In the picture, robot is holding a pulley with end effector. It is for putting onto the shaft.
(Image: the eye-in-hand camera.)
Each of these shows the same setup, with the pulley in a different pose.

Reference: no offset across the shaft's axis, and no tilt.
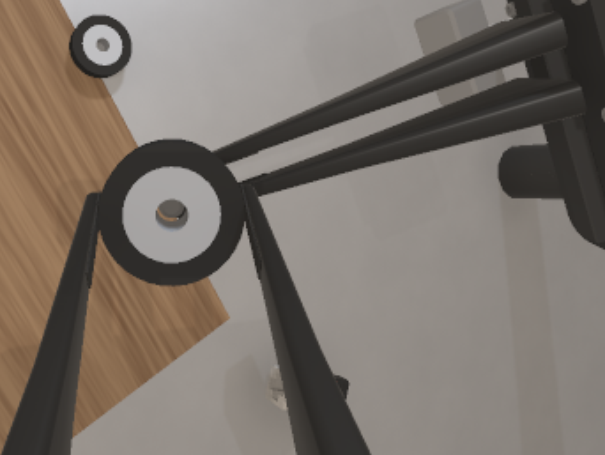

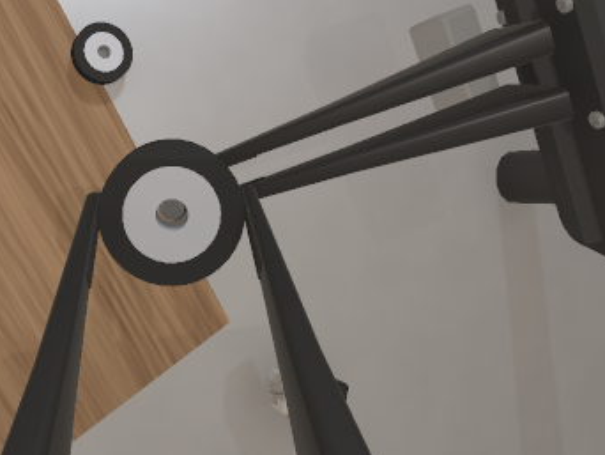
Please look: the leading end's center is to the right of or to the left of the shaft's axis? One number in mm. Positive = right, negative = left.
-0.1
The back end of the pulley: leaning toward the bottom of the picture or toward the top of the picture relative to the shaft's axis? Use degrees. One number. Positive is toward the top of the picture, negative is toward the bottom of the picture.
0
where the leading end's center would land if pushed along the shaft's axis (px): (171, 203)
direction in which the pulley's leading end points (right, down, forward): [-0.04, -0.12, 0.99]
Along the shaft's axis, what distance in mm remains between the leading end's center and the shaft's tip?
Hard to tell from nearly end-on: probably 0 to 9 mm. A look from the side would settle it.

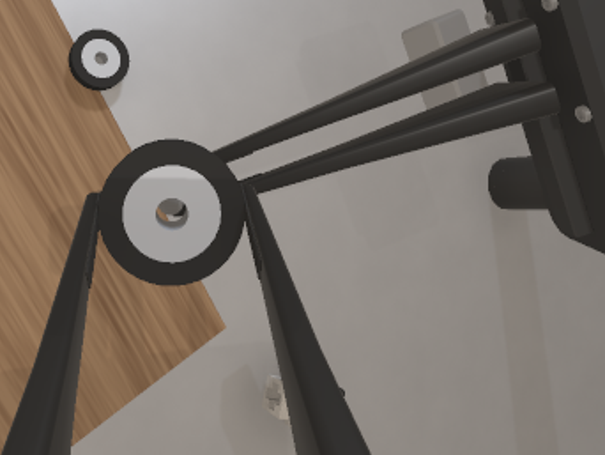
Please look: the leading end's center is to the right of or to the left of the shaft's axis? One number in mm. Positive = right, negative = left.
0.0
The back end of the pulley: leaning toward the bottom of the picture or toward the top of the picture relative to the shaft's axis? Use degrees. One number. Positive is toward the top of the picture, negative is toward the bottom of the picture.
0
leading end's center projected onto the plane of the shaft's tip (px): (170, 202)
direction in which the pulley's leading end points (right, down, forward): [-0.05, -0.10, 0.99]
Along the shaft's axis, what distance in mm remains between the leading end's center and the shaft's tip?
Hard to tell from nearly end-on: probably 0 to 12 mm. A look from the side would settle it.

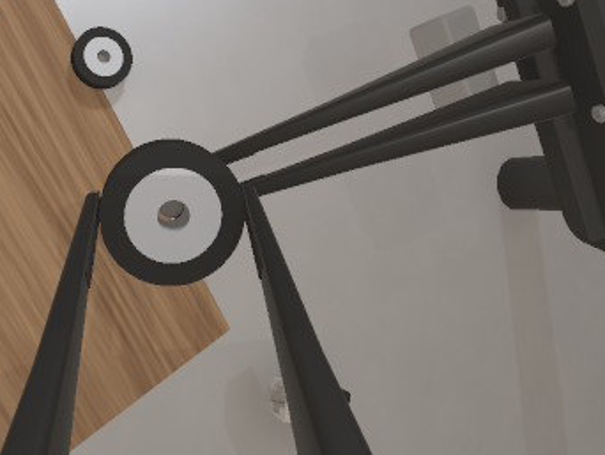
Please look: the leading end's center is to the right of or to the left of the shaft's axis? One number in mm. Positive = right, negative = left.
-0.4
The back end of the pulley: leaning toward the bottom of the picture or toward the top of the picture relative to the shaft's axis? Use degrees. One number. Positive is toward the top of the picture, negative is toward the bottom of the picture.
-3
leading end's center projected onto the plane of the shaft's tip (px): (169, 204)
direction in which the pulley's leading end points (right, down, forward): [-0.13, -0.15, 0.98]
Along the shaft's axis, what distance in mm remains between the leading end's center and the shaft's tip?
Hard to tell from nearly end-on: probably 0 to 7 mm. A look from the side would settle it.

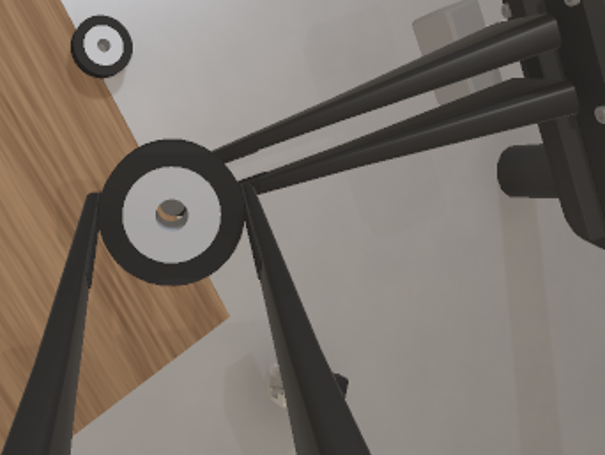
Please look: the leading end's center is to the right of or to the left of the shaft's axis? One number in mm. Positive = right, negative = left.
-0.3
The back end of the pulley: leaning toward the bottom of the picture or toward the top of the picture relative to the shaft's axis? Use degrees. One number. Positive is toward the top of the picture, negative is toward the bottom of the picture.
0
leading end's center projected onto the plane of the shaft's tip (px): (171, 204)
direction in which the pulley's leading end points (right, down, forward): [-0.04, -0.13, 0.99]
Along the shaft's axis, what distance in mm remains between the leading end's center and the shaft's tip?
Hard to tell from nearly end-on: probably 0 to 7 mm. A look from the side would settle it.

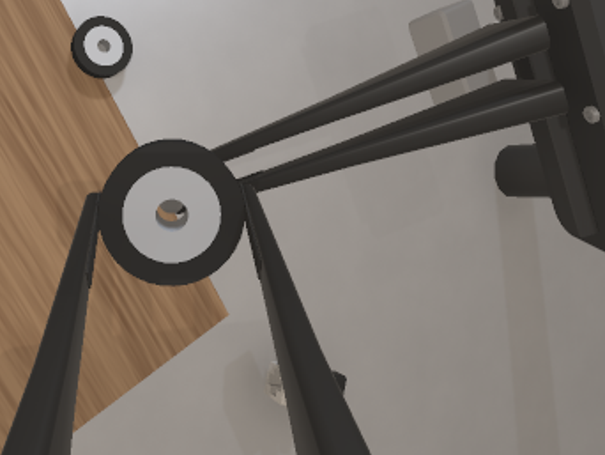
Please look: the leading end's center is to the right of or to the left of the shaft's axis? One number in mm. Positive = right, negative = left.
0.0
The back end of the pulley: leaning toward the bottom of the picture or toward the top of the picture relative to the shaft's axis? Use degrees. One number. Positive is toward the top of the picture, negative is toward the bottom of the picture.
0
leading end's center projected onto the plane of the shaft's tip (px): (171, 202)
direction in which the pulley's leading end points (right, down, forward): [-0.04, -0.13, 0.99]
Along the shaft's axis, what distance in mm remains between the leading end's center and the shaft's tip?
Hard to tell from nearly end-on: probably 0 to 11 mm. A look from the side would settle it.
